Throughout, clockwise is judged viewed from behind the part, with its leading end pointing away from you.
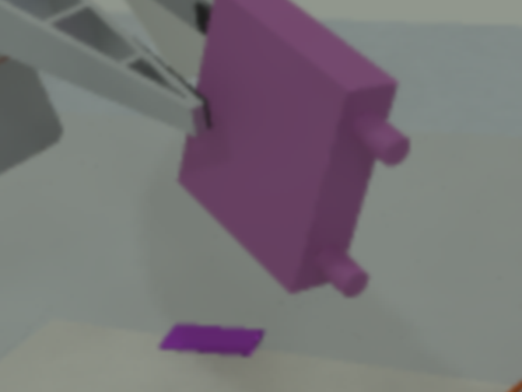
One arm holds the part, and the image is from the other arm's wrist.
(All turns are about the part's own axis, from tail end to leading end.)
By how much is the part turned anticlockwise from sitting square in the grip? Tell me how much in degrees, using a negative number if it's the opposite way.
21
